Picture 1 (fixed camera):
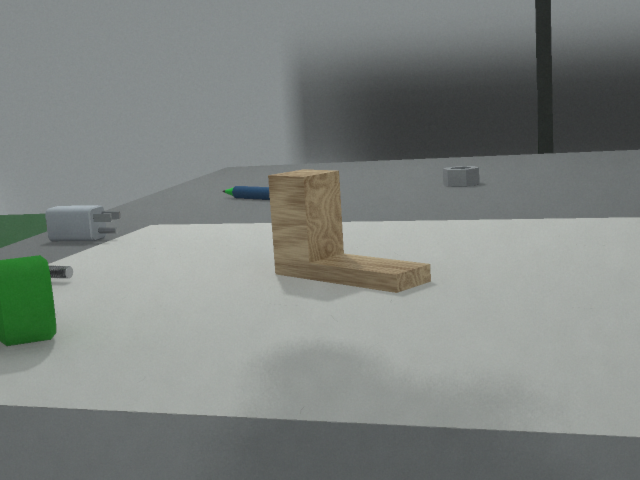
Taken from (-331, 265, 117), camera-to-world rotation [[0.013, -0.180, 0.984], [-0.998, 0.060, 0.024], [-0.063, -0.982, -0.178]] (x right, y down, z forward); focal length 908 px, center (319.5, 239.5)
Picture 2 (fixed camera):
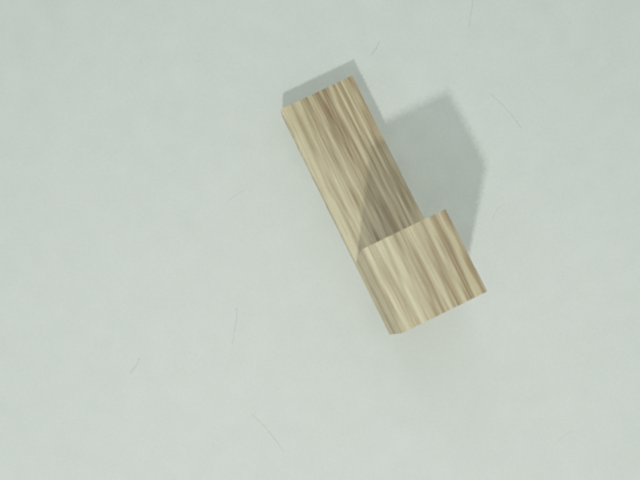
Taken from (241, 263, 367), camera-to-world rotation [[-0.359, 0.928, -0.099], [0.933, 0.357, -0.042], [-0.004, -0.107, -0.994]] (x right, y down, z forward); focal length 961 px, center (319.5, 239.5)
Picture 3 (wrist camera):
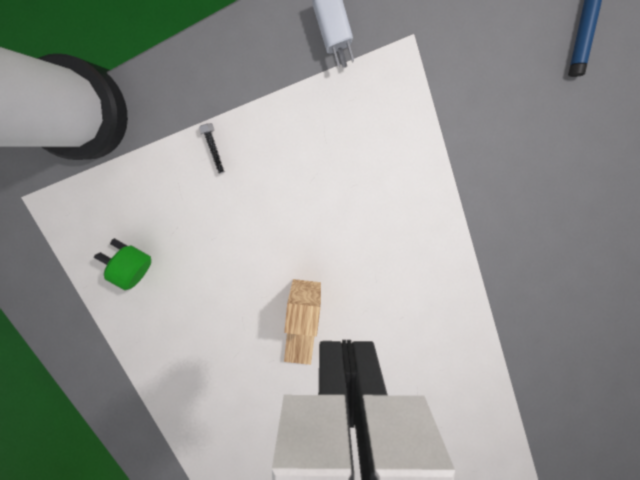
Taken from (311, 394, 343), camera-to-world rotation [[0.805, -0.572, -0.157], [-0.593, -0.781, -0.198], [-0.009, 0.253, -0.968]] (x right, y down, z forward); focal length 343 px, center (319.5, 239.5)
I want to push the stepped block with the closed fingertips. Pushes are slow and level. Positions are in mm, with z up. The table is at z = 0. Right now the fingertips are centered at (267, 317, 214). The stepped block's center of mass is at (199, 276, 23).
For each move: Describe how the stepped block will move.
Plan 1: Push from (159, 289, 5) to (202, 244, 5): It slides, and turns counterclockwise by about 65° (seen from above).
